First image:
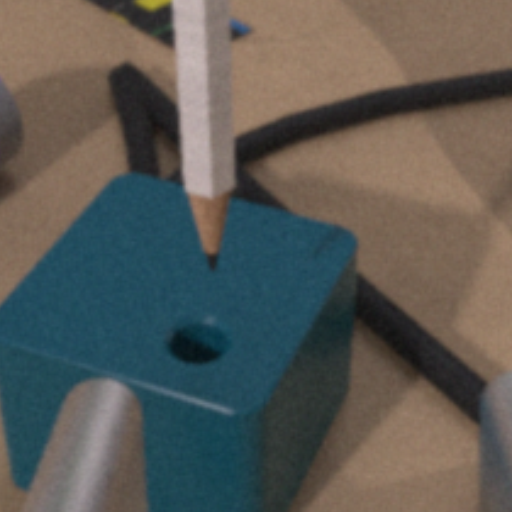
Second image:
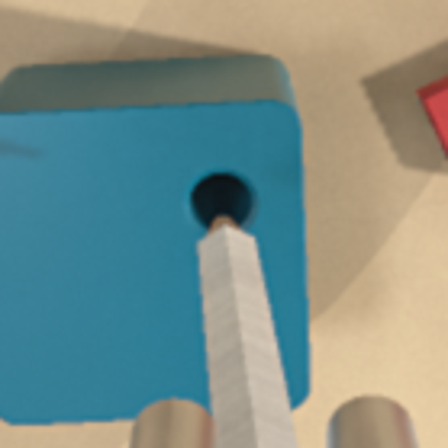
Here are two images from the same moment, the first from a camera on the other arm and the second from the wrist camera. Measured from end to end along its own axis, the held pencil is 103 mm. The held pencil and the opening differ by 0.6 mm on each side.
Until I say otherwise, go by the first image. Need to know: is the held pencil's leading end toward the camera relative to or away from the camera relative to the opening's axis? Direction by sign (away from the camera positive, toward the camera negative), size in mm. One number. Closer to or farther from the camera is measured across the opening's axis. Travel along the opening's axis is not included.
-1.3
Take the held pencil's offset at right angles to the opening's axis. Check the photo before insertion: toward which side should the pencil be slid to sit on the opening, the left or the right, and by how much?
The left, 2.3 mm
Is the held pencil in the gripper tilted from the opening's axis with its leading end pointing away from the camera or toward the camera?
Away
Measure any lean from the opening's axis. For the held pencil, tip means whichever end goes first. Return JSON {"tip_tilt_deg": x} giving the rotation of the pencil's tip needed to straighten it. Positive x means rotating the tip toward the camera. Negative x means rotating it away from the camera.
{"tip_tilt_deg": 2}
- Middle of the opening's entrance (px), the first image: (198, 339)
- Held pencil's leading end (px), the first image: (212, 269)
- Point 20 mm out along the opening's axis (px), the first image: (194, 227)
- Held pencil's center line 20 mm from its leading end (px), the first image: (207, 149)
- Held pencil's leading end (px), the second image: (221, 216)
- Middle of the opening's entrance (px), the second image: (220, 204)
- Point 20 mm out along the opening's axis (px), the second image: (221, 253)
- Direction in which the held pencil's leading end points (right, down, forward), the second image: [-0.06, -0.24, 0.97]
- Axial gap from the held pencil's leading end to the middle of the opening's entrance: 13.8 mm
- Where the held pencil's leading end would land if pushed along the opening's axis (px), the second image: (221, 184)
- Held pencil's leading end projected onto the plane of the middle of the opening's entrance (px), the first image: (215, 345)
